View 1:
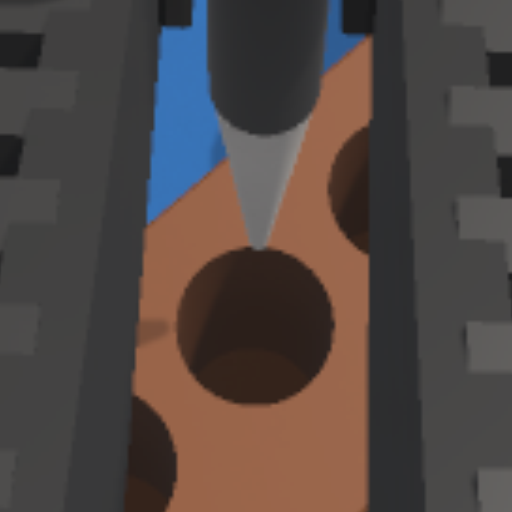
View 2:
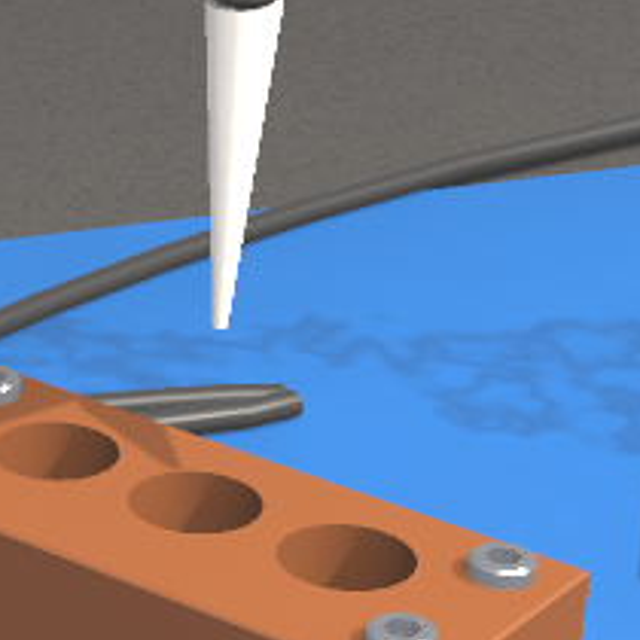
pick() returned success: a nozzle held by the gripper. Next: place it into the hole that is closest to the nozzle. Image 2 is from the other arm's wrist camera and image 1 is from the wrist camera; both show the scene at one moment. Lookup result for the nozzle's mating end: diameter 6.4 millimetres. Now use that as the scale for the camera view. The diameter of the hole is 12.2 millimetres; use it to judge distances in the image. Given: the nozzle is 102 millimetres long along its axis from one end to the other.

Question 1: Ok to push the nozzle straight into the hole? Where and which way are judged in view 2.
Yes. It's lined up and straight, so guide it straight in.
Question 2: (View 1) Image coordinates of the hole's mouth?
(255, 324)
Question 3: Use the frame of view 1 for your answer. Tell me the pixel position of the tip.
(258, 241)
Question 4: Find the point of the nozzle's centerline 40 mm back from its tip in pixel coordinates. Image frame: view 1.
(267, 22)
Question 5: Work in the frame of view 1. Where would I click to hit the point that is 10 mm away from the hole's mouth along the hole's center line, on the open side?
(256, 287)
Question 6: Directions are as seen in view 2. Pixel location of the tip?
(219, 326)
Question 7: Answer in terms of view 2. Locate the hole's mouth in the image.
(195, 502)
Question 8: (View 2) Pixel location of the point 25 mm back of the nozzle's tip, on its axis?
(240, 55)
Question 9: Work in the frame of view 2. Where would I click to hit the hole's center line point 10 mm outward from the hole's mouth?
(202, 403)
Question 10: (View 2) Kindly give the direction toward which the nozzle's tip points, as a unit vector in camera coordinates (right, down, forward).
[0.03, 0.86, 0.50]
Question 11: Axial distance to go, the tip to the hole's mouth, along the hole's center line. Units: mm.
18 mm
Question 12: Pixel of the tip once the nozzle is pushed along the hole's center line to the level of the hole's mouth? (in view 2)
(207, 501)
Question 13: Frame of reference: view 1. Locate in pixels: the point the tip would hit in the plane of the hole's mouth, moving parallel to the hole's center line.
(255, 310)
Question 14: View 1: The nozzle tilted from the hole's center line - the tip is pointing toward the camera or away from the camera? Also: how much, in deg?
0 degrees
